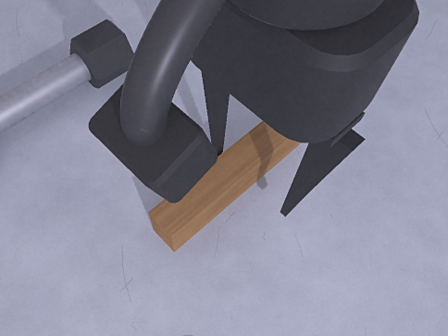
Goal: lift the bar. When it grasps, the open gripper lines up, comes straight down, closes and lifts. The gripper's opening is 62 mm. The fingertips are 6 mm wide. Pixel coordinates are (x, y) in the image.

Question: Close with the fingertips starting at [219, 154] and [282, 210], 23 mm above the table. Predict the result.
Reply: It's held firmly, and lifts cleanly.
